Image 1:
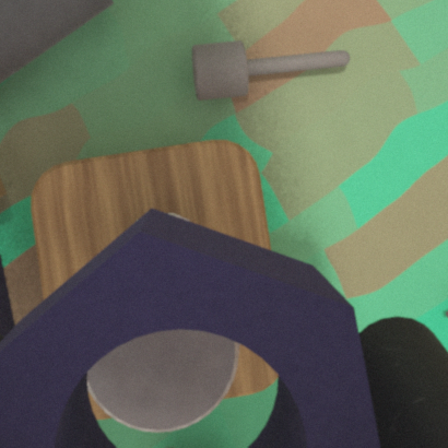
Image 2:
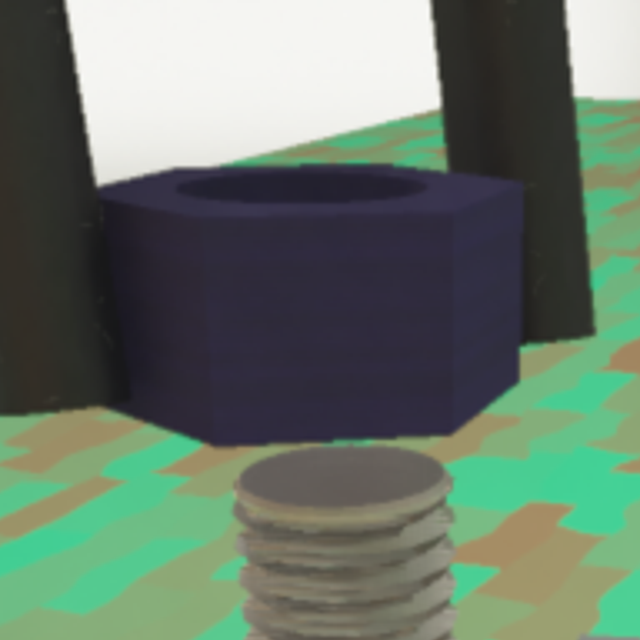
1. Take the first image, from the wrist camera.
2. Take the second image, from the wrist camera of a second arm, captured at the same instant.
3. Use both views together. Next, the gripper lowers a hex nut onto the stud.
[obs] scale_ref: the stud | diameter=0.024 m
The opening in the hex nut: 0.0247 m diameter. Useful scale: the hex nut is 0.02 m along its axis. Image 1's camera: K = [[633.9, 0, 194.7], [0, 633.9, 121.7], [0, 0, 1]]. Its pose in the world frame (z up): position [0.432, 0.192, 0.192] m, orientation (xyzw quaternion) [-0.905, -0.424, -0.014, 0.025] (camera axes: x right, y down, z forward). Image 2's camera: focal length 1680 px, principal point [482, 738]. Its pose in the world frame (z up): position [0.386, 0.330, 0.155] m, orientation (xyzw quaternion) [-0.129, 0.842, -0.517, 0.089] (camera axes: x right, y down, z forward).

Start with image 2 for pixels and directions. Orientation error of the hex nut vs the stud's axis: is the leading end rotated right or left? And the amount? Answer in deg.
Left, 1°
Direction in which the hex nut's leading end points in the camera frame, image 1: [-0.01, 0.02, 1.00]

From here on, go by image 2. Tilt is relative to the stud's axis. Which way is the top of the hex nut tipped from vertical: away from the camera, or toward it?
away
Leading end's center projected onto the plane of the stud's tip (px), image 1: [181, 353]
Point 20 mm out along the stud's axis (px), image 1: [157, 411]
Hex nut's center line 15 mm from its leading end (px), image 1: [181, 431]
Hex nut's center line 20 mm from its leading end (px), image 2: [302, 191]

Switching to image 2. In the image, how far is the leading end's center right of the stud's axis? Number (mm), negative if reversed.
-2.9

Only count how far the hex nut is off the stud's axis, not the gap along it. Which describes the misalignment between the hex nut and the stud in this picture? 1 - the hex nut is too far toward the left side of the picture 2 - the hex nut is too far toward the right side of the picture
1

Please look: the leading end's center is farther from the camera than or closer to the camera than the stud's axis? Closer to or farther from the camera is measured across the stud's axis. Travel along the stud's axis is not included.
Closer

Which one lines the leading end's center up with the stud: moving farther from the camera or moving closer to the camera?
Farther
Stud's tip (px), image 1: [159, 352]
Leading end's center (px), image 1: [182, 377]
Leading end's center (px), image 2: [309, 394]
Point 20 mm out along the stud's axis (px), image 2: [331, 282]
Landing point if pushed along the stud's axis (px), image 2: [315, 478]
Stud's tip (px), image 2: [342, 474]
